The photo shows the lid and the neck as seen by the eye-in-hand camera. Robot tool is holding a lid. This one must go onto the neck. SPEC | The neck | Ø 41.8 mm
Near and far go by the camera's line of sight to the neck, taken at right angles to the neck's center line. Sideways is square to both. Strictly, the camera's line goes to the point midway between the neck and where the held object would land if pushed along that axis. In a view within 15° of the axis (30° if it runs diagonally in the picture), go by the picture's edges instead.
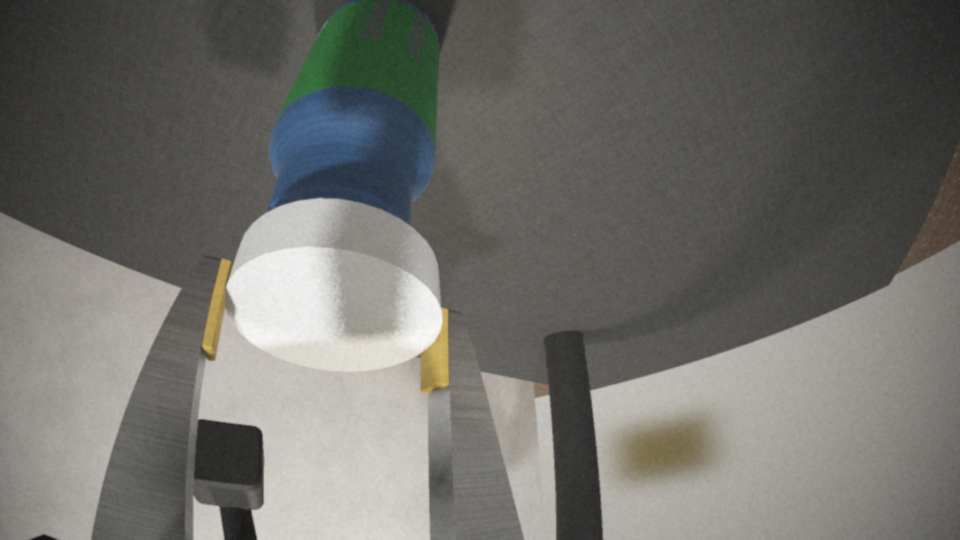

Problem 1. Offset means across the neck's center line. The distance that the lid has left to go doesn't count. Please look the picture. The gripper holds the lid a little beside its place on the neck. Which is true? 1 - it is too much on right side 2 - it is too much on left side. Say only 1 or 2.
1
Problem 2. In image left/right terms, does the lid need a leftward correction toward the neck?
Yes
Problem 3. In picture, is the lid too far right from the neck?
Yes
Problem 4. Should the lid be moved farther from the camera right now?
Yes
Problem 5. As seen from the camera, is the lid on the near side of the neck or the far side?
near
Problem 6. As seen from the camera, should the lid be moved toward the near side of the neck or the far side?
far
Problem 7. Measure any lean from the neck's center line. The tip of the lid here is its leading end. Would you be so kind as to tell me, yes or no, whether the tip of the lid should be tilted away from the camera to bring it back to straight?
No
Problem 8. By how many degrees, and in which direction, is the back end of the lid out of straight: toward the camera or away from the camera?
11°, toward the camera
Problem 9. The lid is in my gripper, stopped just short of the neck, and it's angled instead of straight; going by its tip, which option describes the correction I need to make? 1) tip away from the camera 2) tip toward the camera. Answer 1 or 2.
2
